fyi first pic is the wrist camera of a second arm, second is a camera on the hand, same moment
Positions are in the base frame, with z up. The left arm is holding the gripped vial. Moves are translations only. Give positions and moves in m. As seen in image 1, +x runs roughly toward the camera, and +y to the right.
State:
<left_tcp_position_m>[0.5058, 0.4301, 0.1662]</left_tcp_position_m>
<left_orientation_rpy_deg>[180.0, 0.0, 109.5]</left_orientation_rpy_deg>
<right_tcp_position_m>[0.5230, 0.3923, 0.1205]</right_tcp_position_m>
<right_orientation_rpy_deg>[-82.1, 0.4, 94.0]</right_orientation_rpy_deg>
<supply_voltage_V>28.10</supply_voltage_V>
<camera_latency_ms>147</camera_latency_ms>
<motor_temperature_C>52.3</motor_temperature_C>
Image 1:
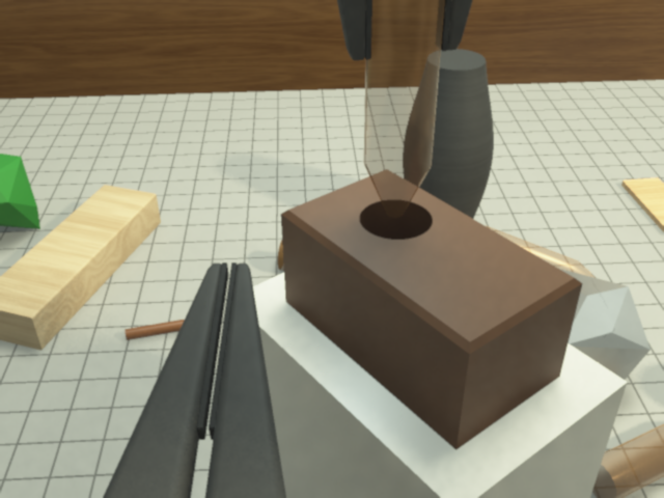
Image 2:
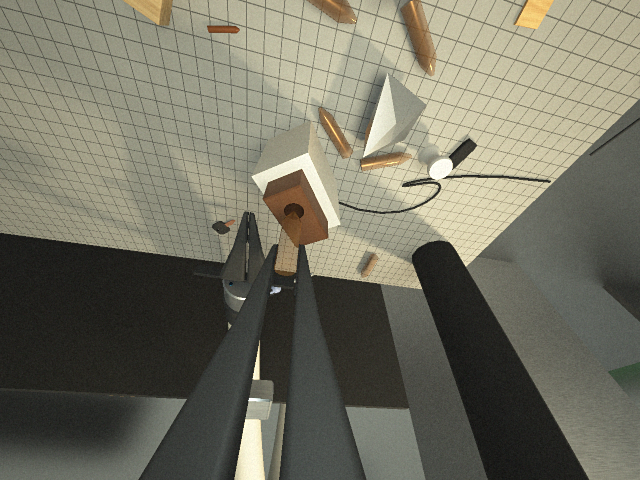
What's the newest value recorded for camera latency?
147 ms
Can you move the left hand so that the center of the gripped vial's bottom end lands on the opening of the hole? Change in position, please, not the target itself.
[-0.0003, 0.0003, -0.0018]
